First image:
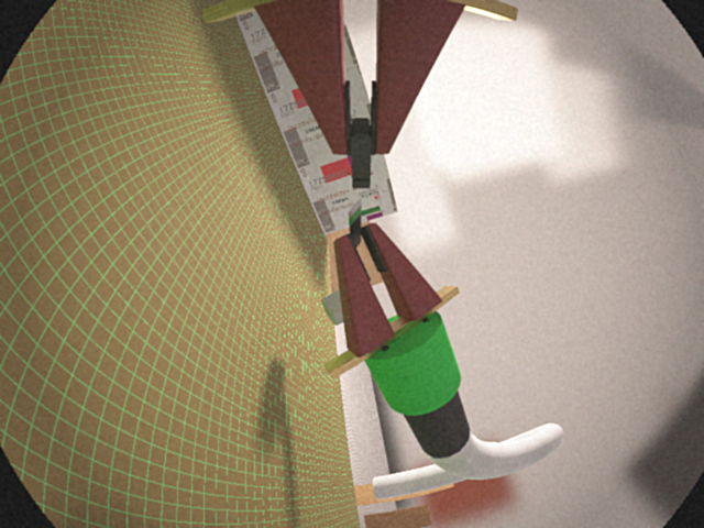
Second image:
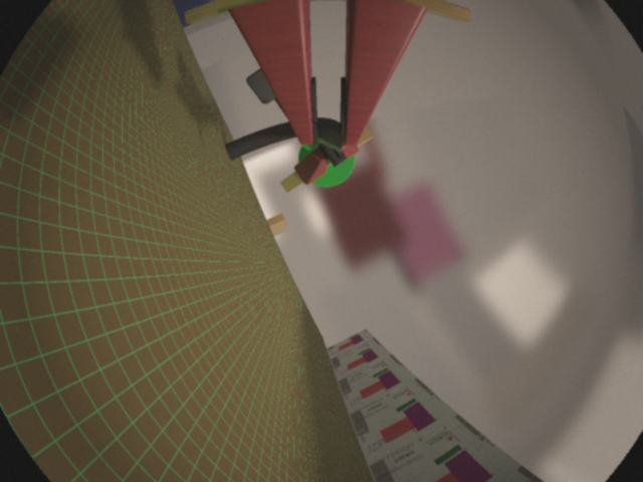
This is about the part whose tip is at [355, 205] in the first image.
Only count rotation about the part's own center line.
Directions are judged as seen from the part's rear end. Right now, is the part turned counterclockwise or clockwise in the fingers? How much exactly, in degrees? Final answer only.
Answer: Clockwise, 29°
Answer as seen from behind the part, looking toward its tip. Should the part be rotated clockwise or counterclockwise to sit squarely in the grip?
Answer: Counterclockwise
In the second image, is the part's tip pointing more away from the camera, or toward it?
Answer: Away
